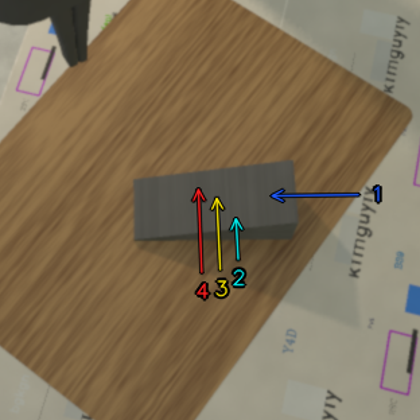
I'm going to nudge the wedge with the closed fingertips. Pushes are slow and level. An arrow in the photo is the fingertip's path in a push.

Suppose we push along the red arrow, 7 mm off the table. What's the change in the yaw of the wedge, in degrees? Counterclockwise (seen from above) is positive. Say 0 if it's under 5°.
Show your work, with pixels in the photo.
The push goes from (201, 272) to (198, 189).
In the photo, it goes mostly up.
The center of mass is at (234, 203).
The push's line passes left of the center of mass.
Pushing up, left of the center of mass, turns it clockwise.
Answer: -41
